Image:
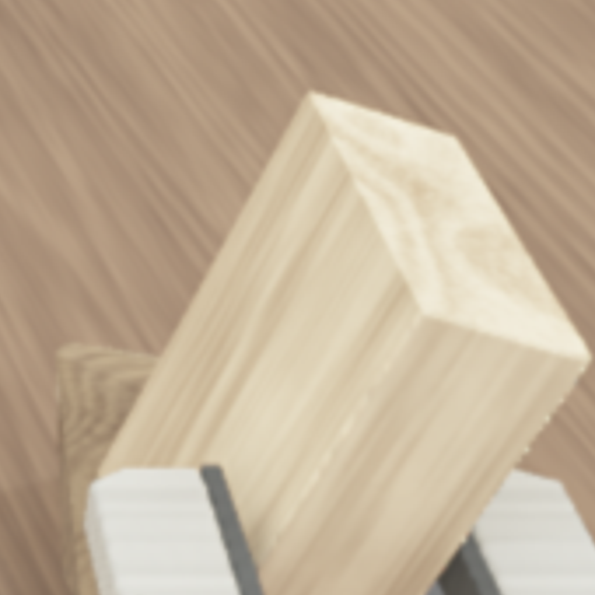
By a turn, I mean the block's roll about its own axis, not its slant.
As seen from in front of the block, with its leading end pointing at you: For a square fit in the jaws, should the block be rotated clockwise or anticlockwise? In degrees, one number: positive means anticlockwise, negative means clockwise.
-18

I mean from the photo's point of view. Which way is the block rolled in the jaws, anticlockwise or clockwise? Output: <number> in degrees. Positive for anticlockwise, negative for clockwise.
-18

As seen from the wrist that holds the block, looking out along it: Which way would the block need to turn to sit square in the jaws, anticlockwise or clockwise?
Anticlockwise
